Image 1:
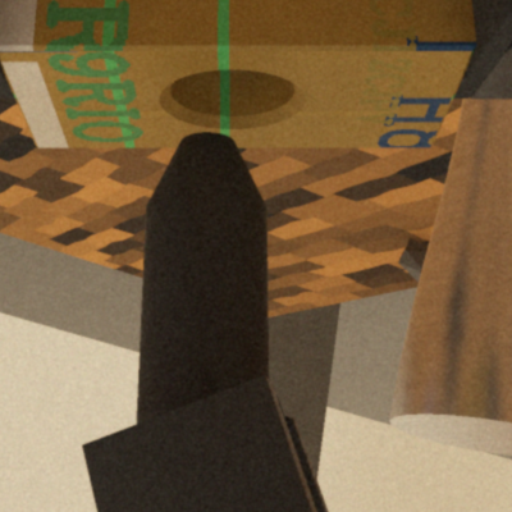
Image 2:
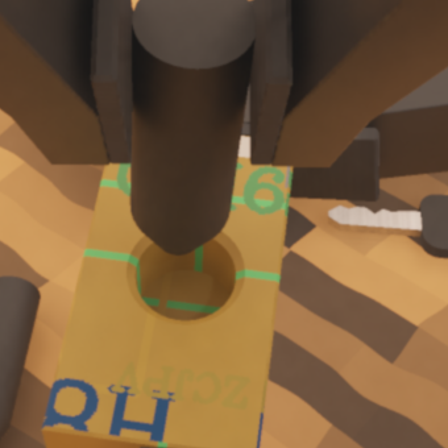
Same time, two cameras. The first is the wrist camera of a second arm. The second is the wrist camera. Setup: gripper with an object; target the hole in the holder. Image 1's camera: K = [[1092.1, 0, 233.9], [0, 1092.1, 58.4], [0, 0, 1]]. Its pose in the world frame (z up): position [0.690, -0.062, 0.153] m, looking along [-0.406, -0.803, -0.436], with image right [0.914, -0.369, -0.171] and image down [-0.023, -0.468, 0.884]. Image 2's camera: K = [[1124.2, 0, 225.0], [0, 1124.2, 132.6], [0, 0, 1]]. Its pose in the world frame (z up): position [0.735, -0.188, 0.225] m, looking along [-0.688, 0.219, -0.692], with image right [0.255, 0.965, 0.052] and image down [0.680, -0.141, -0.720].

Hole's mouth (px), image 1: (232, 101)
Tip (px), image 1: (207, 143)
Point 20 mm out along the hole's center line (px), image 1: (232, 277)
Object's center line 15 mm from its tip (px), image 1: (205, 274)
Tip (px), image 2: (178, 235)
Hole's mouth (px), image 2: (185, 270)
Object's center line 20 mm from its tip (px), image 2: (184, 150)
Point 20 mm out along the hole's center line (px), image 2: (186, 190)
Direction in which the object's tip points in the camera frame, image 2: [-0.07, 0.59, 0.80]
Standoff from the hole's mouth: 0.0045 m
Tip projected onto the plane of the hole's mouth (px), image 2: (178, 252)
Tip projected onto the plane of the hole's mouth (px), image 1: (208, 106)

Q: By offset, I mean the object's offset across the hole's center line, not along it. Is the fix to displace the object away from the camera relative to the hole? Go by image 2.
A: No

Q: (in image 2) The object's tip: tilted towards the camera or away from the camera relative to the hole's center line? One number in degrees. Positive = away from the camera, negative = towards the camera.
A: 0
